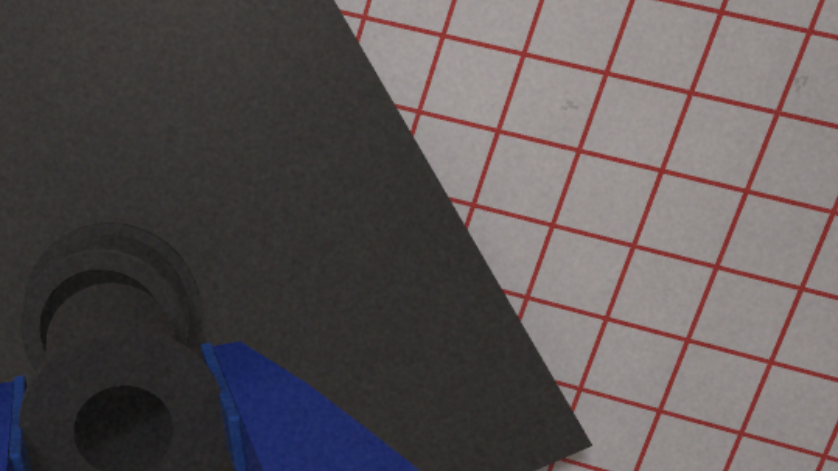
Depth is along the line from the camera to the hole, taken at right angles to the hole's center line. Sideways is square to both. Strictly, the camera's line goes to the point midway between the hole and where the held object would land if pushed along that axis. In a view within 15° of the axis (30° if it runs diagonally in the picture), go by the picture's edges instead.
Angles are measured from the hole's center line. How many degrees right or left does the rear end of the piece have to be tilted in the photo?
12° left.
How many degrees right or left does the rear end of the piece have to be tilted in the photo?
12° left.
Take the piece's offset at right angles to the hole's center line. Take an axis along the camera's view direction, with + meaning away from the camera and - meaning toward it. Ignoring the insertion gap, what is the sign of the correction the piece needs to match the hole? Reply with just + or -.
+
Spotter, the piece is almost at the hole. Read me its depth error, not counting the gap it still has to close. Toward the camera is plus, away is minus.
+2.4 mm
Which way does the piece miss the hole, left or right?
right
